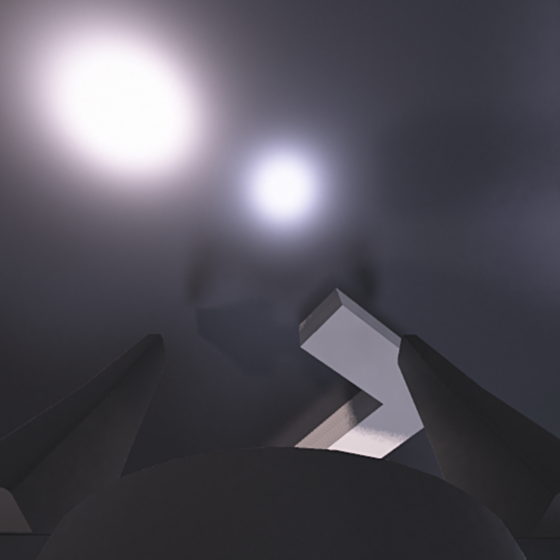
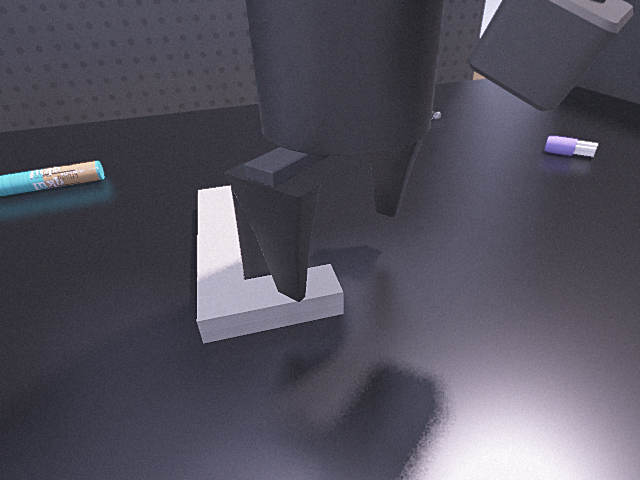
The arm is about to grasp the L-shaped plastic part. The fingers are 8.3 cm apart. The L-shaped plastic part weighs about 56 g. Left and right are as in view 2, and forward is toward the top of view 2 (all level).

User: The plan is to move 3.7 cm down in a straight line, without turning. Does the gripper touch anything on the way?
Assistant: Yes
